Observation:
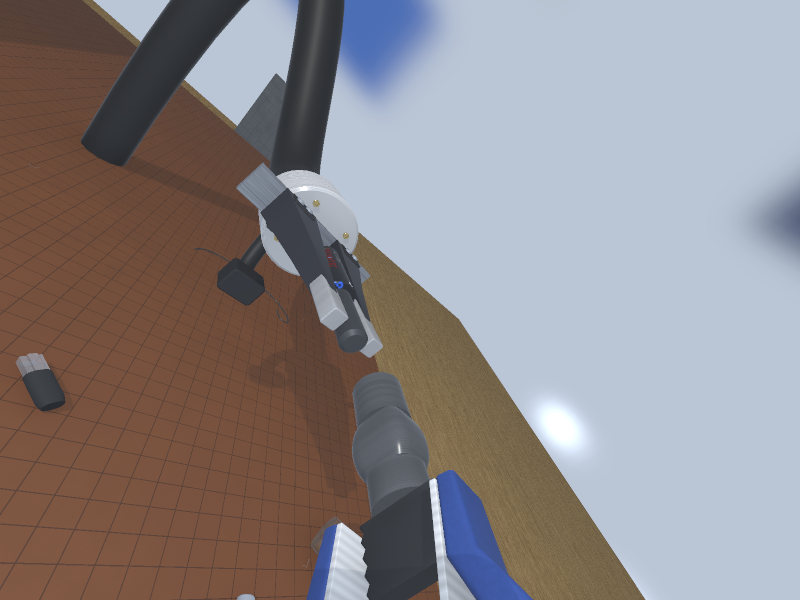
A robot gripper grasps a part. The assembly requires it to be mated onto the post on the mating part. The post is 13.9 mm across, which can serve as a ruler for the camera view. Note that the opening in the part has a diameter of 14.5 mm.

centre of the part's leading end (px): (376, 390)
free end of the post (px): (354, 343)
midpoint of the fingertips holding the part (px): (400, 516)
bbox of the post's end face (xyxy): [343, 334, 364, 352]
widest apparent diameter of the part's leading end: 49 px
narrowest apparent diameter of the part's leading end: 36 px
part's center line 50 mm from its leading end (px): (407, 521)
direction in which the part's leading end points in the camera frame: [-0.22, -0.47, 0.86]
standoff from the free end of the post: 27.0 mm
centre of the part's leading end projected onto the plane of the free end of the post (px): (361, 348)

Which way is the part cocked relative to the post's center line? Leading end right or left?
right

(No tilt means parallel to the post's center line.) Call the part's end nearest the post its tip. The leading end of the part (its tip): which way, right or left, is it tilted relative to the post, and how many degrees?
Right, 5°

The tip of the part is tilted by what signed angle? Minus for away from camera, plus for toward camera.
-6°

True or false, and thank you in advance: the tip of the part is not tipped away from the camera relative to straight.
False

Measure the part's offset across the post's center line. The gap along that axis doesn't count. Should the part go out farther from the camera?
No

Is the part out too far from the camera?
Yes

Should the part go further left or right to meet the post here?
left

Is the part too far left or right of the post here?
right
